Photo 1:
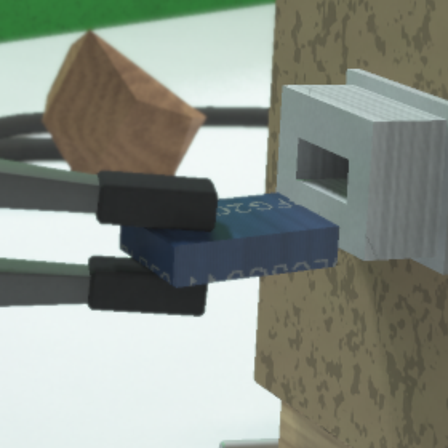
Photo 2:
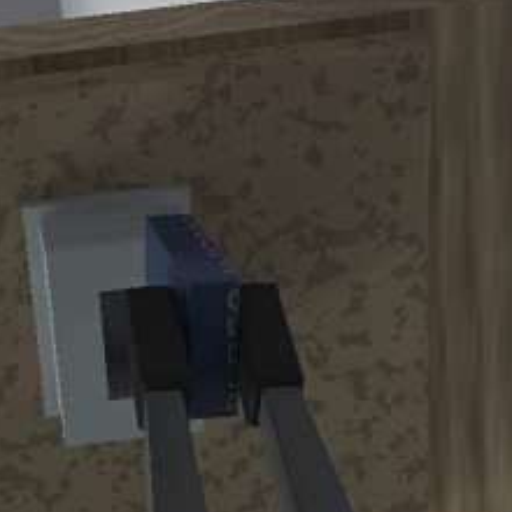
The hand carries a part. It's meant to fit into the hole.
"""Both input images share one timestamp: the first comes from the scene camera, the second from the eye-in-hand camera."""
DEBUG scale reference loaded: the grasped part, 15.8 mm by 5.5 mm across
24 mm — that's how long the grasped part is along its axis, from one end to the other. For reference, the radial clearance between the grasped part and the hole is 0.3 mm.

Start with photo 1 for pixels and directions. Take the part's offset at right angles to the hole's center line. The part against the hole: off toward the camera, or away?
toward the camera

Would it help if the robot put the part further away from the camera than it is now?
Yes

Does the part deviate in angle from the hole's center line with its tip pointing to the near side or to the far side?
far side

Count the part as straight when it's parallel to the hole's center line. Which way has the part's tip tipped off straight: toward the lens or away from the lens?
Away from the lens, by 5.0°.

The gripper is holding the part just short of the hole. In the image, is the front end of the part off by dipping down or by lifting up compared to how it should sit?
up

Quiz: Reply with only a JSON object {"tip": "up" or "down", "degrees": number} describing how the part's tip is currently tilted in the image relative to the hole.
{"tip": "up", "degrees": 3.7}

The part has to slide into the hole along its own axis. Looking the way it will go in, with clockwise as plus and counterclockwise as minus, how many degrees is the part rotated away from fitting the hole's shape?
+4.5°

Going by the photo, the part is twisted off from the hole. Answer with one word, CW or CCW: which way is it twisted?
CW
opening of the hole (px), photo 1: (321, 169)
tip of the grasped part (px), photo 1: (308, 228)
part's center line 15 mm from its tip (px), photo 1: (207, 240)
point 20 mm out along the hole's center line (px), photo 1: (186, 174)
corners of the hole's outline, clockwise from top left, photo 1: (298, 137), (349, 159), (346, 204), (295, 179)
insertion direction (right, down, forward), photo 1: [0.87, -0.01, 0.49]
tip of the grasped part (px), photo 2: (167, 275)
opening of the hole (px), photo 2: (126, 344)
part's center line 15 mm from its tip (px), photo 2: (195, 320)
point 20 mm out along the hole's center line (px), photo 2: (150, 426)
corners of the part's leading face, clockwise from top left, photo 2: (144, 215), (189, 213), (189, 333), (146, 336)
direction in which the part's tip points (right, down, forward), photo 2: [-0.05, -0.24, 0.97]
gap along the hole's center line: 7.9 mm
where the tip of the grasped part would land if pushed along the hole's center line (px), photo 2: (157, 248)
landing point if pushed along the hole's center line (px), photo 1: (362, 226)
